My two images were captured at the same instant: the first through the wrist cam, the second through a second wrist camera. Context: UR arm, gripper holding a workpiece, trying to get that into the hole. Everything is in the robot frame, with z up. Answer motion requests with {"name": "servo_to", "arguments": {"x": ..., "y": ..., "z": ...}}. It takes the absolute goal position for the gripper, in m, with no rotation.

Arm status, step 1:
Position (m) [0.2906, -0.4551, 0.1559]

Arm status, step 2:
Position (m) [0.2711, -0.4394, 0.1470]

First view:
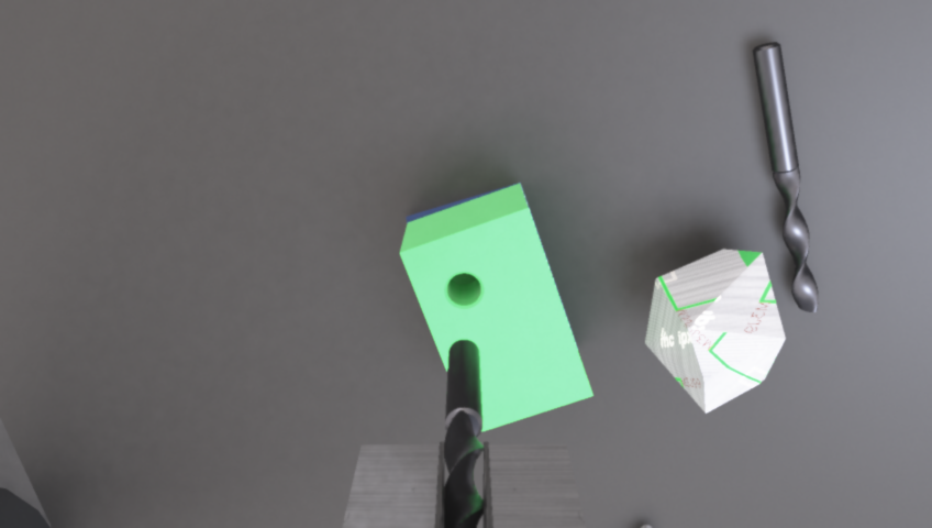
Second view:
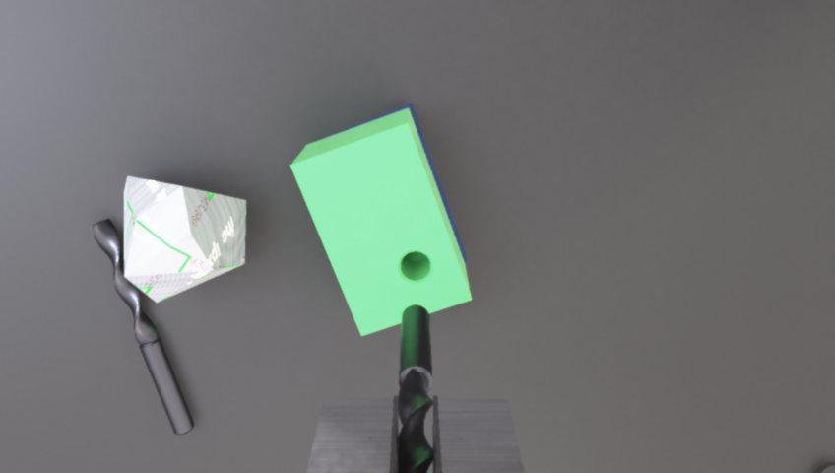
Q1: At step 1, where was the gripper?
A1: [0.2906, -0.4551, 0.1559]
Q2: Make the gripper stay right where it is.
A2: {"name": "servo_to", "arguments": {"x": 0.2711, "y": -0.4394, "z": 0.1470}}
